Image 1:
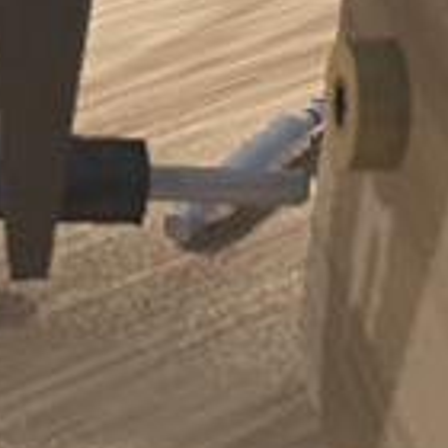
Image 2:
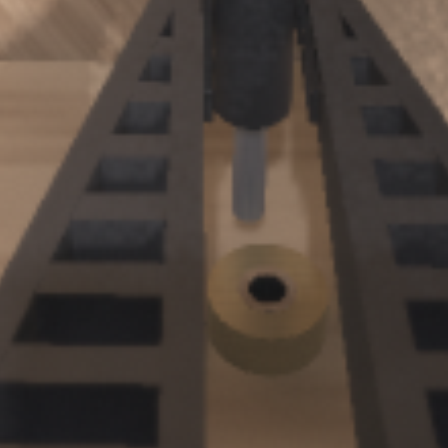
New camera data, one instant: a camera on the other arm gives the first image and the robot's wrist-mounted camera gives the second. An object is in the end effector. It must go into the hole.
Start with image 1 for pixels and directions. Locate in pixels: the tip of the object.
(306, 188)
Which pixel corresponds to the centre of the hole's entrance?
(339, 106)
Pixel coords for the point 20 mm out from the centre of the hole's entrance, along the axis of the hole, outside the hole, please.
(152, 108)
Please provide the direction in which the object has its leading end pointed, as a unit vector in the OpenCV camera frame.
[0.99, 0.04, 0.12]
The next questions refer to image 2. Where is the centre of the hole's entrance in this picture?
(267, 289)
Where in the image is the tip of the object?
(248, 212)
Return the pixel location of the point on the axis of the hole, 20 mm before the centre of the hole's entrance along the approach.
(272, 153)
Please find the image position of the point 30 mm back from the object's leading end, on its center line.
(253, 17)
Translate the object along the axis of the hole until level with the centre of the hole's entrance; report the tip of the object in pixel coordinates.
(247, 231)
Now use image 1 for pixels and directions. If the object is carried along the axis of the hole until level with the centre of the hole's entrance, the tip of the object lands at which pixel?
(333, 188)
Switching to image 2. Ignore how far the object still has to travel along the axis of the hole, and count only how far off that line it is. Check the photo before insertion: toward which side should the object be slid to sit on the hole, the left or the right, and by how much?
The right, 3 mm
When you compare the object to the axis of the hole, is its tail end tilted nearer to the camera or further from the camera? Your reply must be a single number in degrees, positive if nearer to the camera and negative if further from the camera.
3.8
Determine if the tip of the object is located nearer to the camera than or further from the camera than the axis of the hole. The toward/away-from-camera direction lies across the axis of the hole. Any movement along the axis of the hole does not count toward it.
Further
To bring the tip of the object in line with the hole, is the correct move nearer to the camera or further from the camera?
Nearer
